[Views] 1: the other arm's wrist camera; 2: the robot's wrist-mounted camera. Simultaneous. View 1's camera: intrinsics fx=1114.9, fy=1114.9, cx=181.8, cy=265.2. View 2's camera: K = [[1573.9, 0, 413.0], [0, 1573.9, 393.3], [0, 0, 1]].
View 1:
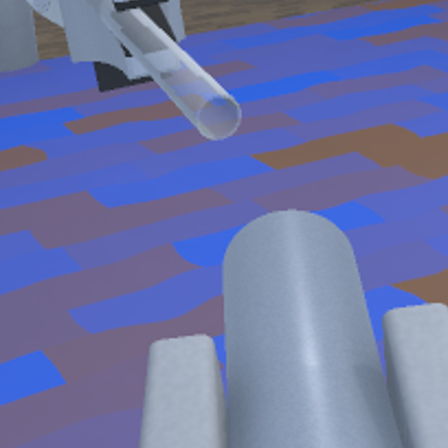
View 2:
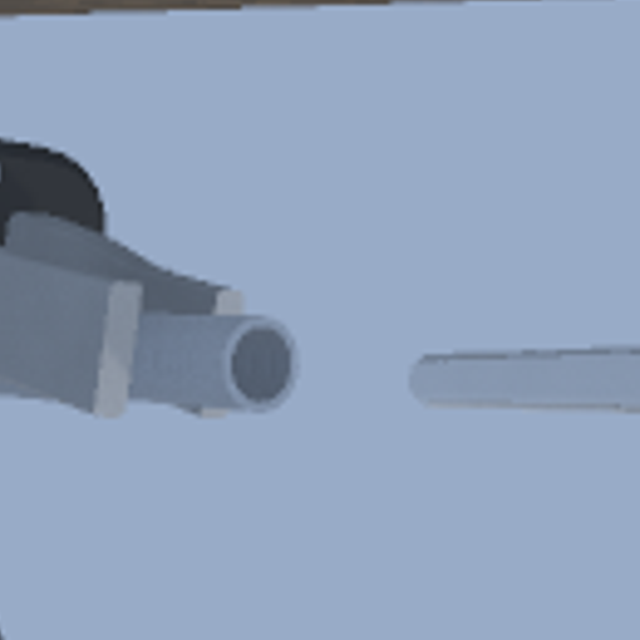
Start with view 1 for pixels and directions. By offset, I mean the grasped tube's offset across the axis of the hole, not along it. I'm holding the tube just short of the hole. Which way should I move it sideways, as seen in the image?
Right.
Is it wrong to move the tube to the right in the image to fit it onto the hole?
No
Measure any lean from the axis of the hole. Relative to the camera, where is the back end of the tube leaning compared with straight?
Away from the camera
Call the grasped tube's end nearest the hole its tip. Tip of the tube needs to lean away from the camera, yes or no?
Yes
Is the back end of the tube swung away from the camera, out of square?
Yes
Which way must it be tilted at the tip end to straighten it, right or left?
left
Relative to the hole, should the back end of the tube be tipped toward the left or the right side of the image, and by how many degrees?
Toward the right side, 16.0 degrees
